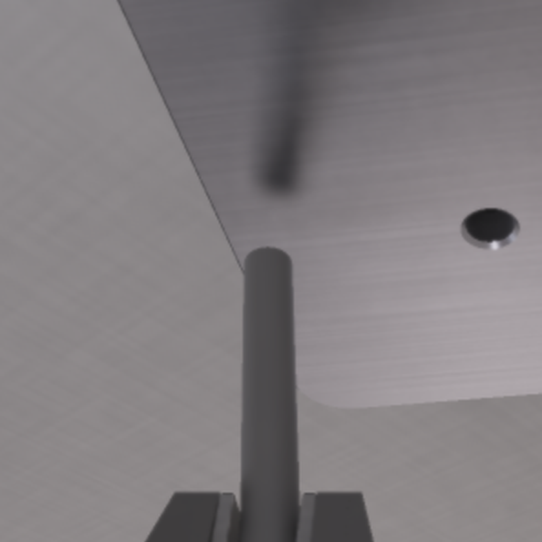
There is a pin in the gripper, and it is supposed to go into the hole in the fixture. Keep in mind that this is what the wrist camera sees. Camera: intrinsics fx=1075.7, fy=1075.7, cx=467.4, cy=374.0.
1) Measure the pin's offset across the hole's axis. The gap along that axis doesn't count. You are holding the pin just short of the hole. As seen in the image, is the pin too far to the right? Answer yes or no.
No
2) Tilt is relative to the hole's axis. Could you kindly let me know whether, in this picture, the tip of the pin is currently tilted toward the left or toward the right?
The tip is tilted toward the left.
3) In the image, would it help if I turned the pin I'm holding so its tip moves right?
Yes
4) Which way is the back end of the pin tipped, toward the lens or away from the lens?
Toward the lens
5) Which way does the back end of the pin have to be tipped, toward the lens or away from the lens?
Away from the lens
